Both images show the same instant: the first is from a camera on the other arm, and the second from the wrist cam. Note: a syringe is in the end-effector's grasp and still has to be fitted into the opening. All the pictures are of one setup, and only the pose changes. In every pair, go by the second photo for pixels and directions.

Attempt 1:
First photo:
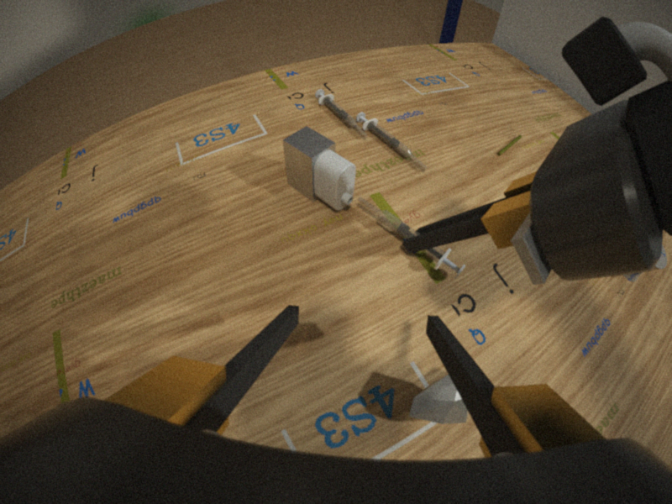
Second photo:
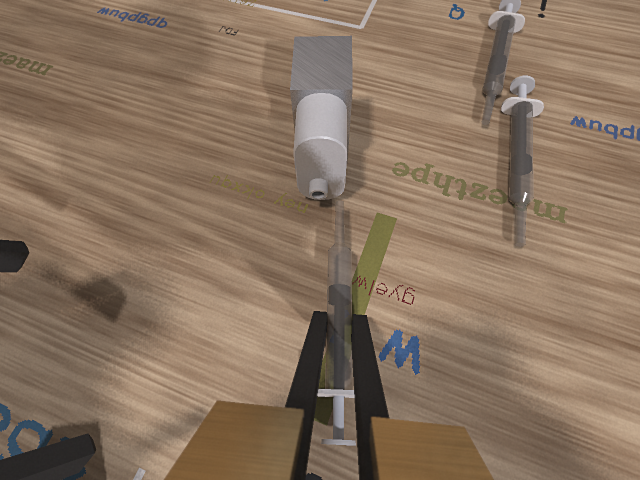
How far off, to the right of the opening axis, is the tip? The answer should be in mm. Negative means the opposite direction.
9.3
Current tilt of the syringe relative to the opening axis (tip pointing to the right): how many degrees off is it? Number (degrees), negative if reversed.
0
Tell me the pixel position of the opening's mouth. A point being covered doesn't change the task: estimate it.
(318, 194)
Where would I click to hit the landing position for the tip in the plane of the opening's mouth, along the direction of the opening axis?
(340, 199)
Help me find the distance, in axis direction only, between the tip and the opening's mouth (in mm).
1.3

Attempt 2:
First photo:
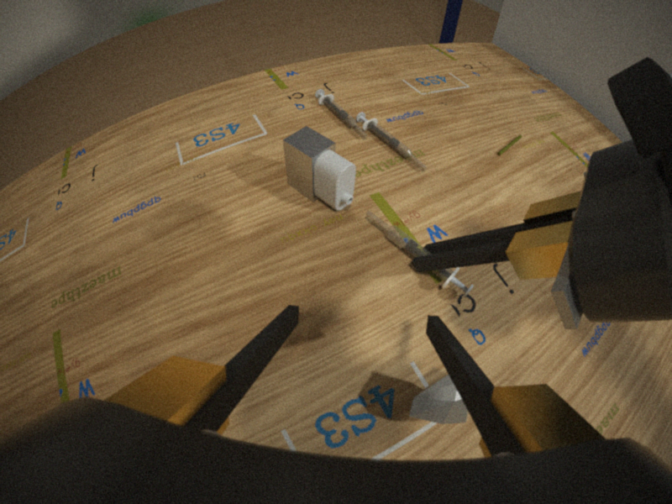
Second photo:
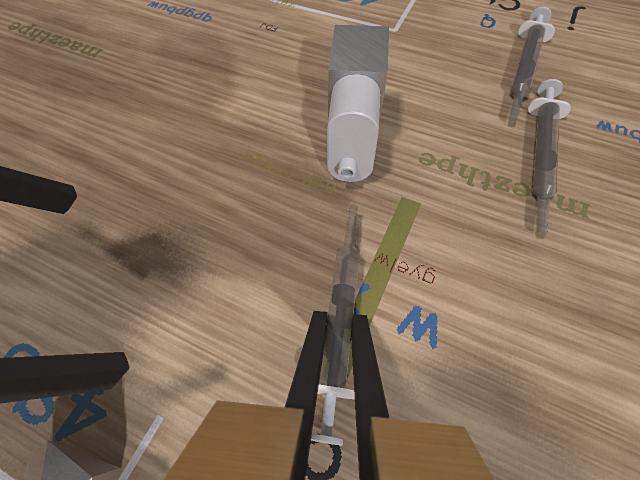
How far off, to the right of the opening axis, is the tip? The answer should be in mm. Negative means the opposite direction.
4.2
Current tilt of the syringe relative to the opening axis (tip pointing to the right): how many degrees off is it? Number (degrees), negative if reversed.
2
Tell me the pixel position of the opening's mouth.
(347, 173)
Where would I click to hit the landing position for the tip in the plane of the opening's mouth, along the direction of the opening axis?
(355, 181)
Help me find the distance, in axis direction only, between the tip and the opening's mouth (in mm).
13.9
